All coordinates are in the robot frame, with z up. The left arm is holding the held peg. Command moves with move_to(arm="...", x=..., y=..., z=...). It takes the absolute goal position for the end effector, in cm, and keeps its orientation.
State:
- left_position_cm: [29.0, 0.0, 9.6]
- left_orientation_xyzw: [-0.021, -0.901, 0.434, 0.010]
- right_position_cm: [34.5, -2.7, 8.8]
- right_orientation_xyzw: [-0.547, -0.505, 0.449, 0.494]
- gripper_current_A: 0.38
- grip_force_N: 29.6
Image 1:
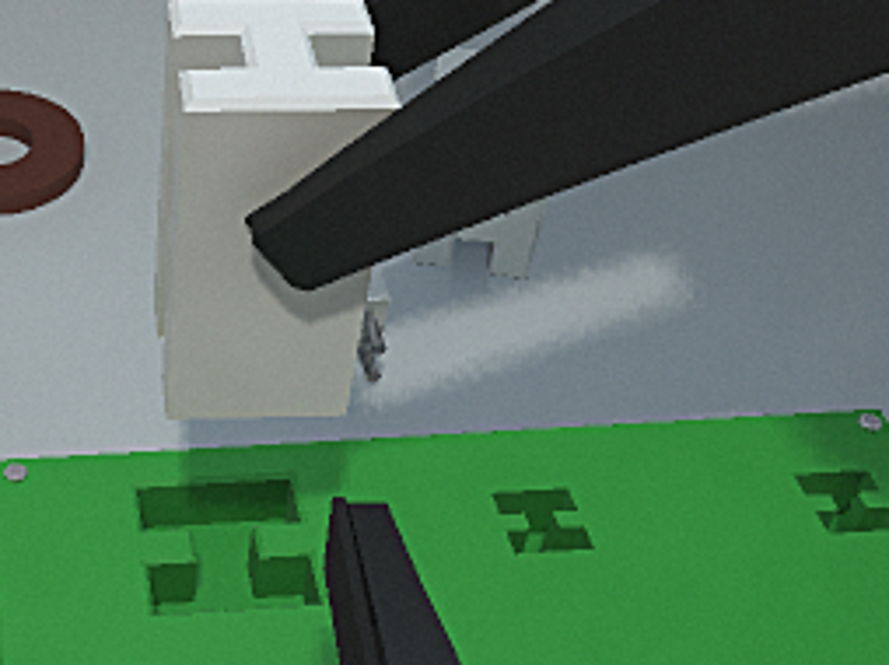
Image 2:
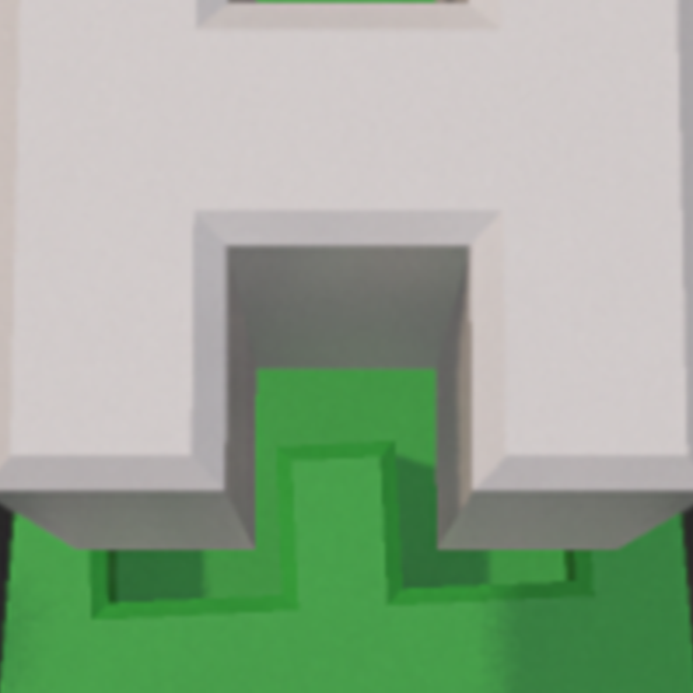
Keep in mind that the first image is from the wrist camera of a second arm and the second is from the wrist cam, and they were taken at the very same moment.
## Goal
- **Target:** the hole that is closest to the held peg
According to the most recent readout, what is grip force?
29.6 N
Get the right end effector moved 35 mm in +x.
move_to(arm="right", x=38.0, y=-2.7, z=8.8)
